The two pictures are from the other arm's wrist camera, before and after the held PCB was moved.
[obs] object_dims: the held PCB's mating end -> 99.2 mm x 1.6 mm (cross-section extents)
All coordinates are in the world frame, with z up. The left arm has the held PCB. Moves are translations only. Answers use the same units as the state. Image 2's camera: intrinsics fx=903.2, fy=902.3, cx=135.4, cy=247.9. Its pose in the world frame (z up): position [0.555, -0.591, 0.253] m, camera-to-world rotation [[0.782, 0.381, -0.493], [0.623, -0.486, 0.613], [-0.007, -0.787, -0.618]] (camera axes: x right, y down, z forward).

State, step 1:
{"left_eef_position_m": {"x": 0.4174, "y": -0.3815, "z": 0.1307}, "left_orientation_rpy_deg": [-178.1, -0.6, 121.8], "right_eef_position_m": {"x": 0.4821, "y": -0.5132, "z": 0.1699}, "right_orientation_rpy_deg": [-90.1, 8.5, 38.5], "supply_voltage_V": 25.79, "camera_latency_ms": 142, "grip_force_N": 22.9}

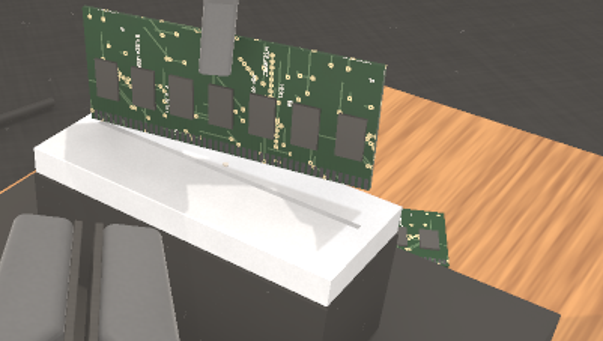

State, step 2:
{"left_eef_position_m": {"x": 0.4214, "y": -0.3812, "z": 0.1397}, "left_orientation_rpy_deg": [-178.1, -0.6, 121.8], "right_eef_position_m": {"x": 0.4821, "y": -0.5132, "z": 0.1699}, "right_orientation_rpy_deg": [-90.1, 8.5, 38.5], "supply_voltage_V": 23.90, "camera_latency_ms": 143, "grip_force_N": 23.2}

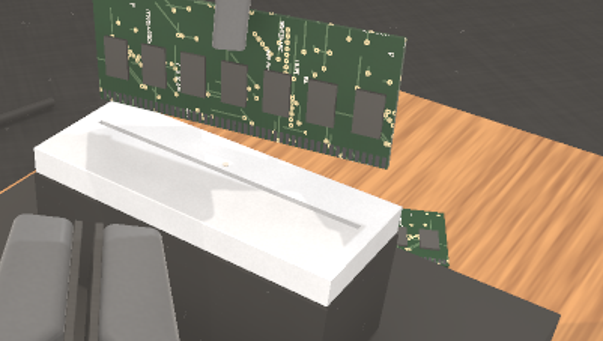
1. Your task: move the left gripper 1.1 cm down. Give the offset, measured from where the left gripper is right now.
{"x": 0.0000, "y": 0.0000, "z": -0.0110}
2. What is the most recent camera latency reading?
143 ms
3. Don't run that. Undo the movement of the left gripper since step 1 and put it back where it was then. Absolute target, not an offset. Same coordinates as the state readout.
{"x": 0.4174, "y": -0.3815, "z": 0.1307}
